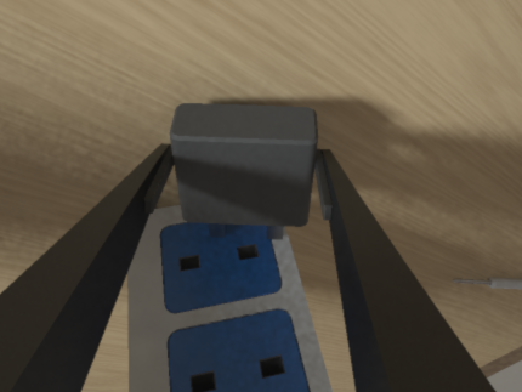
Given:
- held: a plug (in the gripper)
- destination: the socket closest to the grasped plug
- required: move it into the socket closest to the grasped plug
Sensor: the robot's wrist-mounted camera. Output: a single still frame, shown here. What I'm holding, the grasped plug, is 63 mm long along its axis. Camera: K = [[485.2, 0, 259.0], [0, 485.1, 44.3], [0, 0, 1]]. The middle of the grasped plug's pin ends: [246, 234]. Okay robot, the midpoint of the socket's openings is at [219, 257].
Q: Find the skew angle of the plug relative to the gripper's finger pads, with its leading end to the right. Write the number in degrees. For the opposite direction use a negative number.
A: 0

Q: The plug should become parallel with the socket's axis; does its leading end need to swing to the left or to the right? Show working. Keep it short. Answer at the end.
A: Leading end at [246, 234]
50 mm back along its center line: [245, 149]
If it were straight, that would be at [251, 150]
The difference has a component of 6.4 px to the left
At about 3.08 px/mm, that's 6.4 / 3.08 = 2.1 mm
Its rear end leans asin(2.1 / 50) = 2° that way, so its leading end points to the right
So: Left

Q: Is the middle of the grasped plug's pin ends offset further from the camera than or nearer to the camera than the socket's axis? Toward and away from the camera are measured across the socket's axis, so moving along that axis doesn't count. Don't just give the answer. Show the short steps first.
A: Leading end at [246, 234], socket at [219, 257]
Gap along the axis ≈ 1.7 mm
Pushed straight in, it lands at [246, 236]
Its miss has a component of 20.9 px further from the camera
Scale that way ≈ 2.47 px/mm
Offset = 20.9 / 2.47 = 8.5 mm
So: Further

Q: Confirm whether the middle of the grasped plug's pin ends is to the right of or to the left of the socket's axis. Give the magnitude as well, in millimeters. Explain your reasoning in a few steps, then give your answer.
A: Leading end at [246, 234], socket at [219, 257]
Gap along the axis ≈ 1.7 mm
Pushed straight in, it lands at [246, 236]
Its miss has a component of 26.6 px to the right
Scale that way ≈ 2.61 px/mm
Offset = 26.6 / 2.61 = 10.2 mm
So: 10.2 mm right

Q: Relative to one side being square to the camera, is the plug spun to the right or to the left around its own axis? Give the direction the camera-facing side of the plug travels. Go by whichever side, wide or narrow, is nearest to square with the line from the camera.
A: Left

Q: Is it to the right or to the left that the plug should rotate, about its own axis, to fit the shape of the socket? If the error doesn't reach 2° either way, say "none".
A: Right

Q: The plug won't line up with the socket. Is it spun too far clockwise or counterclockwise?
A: It's spun 15° too far clockwise.
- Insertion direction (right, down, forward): [-0.05, 0.78, 0.62]
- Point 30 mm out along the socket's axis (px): [218, 211]
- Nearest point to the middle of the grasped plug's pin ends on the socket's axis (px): [219, 254]
